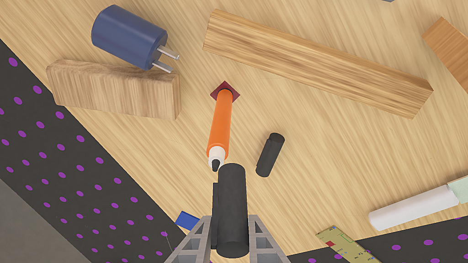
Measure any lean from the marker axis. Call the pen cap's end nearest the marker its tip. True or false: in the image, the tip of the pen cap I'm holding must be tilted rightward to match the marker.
True

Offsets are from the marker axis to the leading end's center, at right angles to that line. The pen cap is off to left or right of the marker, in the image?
Right

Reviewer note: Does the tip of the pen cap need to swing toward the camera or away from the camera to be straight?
The tip needs to swing 17° away from the camera.

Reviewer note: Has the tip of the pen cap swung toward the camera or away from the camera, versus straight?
The tip has swung 17° toward the camera.

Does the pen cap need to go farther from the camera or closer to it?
Farther from the camera, by 1.9 mm.

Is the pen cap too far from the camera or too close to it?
Too close to the camera, by 1.9 mm.
